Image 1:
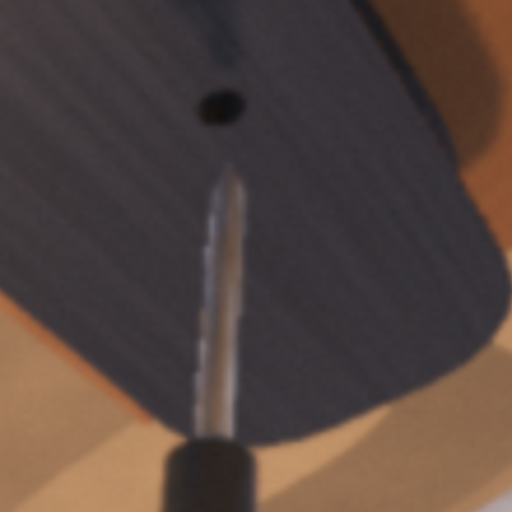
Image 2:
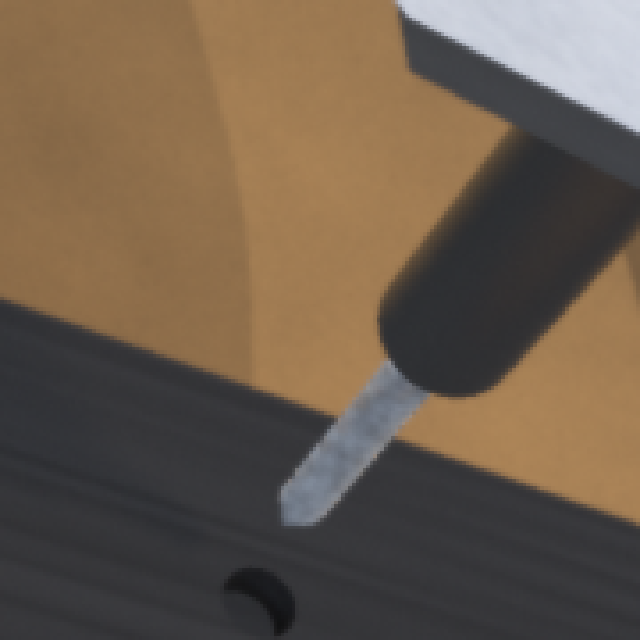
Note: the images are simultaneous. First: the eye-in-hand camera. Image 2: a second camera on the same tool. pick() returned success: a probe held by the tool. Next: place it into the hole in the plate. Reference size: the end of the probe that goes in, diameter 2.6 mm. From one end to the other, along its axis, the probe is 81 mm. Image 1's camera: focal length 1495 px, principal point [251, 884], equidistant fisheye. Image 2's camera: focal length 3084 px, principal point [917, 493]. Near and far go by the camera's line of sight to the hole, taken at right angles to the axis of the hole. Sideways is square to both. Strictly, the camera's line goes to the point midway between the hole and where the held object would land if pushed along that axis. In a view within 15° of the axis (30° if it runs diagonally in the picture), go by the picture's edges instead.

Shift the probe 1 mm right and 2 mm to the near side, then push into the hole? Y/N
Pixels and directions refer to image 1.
No. That move goes the wrong way. Tilt the probe's rear end 15° right and 4° to the far side, pivoting on its tip. Shift the probe 1 mm right and 2 mm to the far side. Then guide it straight in.
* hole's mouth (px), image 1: [222, 108]
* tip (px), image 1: [231, 163]
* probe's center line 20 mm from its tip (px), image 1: [218, 354]
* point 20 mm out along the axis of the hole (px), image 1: [281, 278]
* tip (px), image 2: [285, 522]
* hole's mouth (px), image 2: [259, 602]
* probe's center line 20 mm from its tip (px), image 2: [389, 399]
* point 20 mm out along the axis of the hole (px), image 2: [419, 425]
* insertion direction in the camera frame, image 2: [-0.55, 0.47, 0.68]
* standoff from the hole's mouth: 8 mm
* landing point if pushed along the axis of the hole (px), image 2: [221, 595]
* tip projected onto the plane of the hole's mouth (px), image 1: [207, 95]

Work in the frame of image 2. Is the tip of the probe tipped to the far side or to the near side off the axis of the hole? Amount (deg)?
16° to the far side

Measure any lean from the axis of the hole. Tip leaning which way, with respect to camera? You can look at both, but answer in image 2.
Away from the camera.

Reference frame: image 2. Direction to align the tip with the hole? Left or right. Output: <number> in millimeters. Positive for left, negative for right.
-2

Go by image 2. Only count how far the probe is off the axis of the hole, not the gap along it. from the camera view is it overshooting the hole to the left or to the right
to the left
